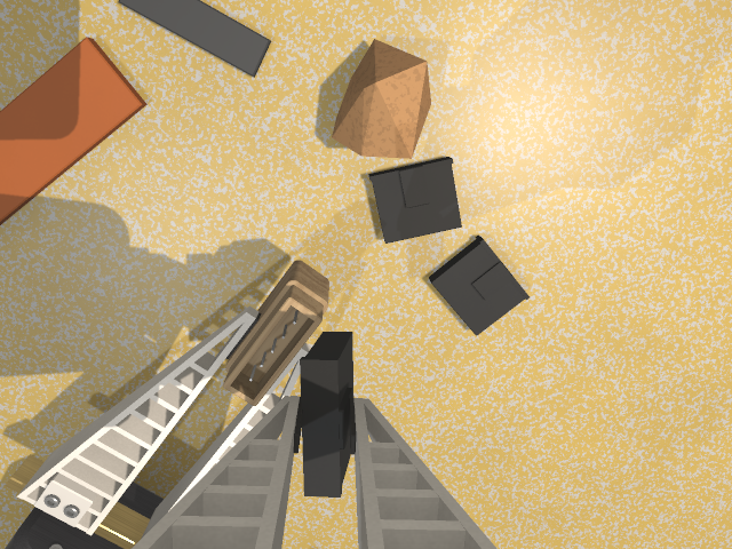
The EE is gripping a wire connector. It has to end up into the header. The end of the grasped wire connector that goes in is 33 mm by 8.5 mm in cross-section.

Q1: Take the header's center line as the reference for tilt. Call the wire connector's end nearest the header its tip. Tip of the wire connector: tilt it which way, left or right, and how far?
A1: 10° to the left

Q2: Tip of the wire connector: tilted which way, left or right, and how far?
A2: 10° to the right

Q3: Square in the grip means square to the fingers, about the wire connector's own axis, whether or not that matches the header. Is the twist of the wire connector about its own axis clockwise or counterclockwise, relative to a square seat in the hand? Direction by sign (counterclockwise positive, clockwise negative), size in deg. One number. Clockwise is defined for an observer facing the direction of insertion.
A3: +4

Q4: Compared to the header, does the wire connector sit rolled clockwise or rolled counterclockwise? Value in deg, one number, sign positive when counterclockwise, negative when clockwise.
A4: +38

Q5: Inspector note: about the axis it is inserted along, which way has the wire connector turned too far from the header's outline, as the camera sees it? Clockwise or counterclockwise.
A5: counterclockwise

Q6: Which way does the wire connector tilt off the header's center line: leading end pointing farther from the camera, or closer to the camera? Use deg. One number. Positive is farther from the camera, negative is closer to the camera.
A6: +7

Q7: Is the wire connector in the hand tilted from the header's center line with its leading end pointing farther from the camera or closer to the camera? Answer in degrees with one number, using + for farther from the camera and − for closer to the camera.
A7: +7

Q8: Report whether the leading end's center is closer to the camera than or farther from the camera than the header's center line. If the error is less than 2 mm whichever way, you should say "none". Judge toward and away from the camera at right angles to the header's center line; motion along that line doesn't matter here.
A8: none

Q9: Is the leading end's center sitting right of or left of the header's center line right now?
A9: right

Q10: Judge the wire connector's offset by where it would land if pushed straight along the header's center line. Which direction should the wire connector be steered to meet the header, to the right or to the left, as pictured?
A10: It should be steered to the left.

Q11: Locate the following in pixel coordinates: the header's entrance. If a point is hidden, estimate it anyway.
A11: (271, 353)

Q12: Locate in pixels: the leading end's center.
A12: (339, 387)

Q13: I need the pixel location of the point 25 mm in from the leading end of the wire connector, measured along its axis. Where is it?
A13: (323, 422)

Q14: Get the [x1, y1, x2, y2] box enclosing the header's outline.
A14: [230, 305, 314, 400]

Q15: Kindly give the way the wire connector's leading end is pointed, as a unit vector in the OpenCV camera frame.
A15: [0.11, -0.16, 0.98]

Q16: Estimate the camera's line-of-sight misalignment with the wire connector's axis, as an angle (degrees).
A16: 22 degrees

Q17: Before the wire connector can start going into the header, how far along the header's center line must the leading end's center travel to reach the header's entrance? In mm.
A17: 15.0 mm

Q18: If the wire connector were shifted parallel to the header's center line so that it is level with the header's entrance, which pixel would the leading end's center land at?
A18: (339, 364)

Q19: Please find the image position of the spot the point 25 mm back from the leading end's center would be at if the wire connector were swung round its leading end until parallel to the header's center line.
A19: (338, 435)
